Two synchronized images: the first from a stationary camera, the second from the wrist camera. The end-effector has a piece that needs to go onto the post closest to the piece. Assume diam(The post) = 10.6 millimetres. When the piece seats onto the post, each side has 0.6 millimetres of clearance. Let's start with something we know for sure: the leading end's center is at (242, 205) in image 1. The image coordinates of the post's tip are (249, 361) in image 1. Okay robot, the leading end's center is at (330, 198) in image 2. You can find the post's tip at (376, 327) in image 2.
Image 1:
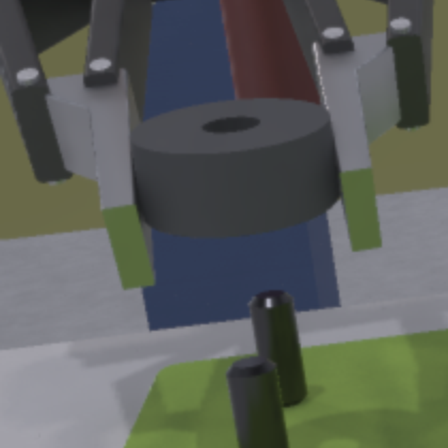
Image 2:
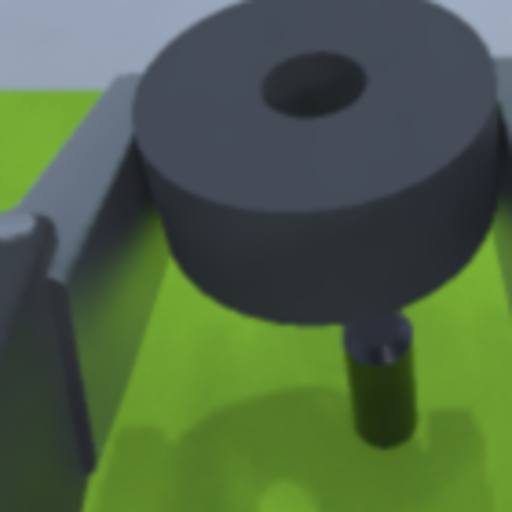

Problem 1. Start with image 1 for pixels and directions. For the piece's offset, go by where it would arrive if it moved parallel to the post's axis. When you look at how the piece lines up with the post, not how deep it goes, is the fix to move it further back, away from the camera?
No
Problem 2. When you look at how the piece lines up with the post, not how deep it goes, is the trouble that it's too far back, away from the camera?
Yes
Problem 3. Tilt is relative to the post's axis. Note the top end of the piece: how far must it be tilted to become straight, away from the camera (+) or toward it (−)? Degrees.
6°
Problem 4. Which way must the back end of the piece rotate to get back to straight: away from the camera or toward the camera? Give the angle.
Away from the camera, 6°
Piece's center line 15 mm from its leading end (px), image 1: (233, 136)
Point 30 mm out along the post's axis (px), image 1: (226, 226)
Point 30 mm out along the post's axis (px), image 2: (363, 191)
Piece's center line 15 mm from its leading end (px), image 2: (316, 102)
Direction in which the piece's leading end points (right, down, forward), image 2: [0.08, 0.75, 0.66]
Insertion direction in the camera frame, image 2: [0.05, 0.68, 0.73]
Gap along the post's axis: 0.0332 m
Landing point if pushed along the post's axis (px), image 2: (350, 349)
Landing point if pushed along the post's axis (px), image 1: (267, 354)
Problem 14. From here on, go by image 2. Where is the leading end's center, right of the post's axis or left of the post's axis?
Left
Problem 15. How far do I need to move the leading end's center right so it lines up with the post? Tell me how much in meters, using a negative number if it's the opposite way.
0.0041
